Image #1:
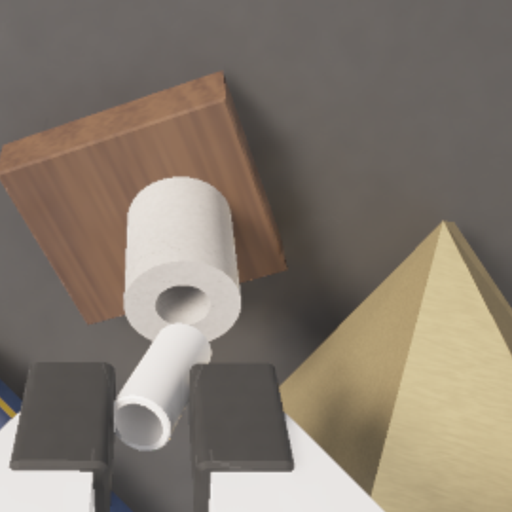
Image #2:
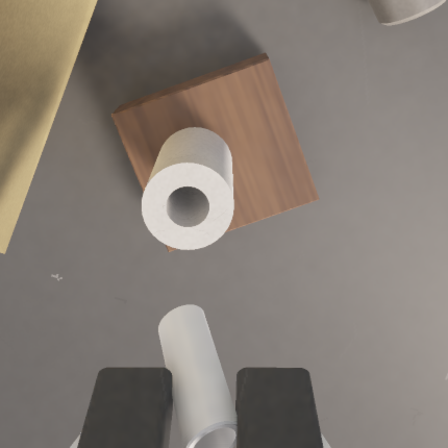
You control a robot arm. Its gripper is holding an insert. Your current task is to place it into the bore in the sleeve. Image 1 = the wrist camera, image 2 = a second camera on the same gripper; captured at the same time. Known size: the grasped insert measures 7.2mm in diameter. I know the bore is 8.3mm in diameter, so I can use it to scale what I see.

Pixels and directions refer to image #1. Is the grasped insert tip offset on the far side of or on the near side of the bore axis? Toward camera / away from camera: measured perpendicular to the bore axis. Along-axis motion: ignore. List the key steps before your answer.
Image #1: tip at (183, 348), bore at (182, 305)
Image #2: tip at (181, 322), bore at (187, 206)
Let g be the gap along the axis, d the offset away from image #1's camera, and s the offset to the right in image #1
s ≈ -0.1 mm
In image #1 it looks 5.4 mm out along the axis: 0.68 g + 0.73 d = 5.4
In image #2 it looks 16.5 mm out along the axis: 0.47 g - 0.86 d + 0.18 s = 16.5
Solving: g = 18.0 mm, d = -9.4 mm
=> near side
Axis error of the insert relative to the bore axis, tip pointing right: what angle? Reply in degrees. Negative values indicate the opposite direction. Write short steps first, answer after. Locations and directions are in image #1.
Tip at (183, 348)
10 mm back along its center line: (157, 392)
If it were straight, that would be at (185, 411)
The difference has a component of 27.3 px left
At about 8.68 px/mm, that's 27.3 / 8.68 = 3.1 mm
Its rear end leans asin(3.1 / 10) = 18° that way, so its tip points right
=> 18
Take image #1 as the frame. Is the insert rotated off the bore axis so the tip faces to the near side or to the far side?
far side
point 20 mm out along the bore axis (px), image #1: (186, 410)
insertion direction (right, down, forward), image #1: [0.00, -0.65, 0.76]
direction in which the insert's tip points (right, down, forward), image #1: [0.33, -0.43, 0.84]
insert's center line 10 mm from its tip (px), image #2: (199, 390)
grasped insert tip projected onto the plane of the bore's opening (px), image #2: (190, 252)
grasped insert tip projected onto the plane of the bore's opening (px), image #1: (180, 257)
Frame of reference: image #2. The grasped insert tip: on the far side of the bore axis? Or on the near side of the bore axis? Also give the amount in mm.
9.2 mm to the far side
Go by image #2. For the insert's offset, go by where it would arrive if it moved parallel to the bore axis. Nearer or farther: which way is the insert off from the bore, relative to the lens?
Farther
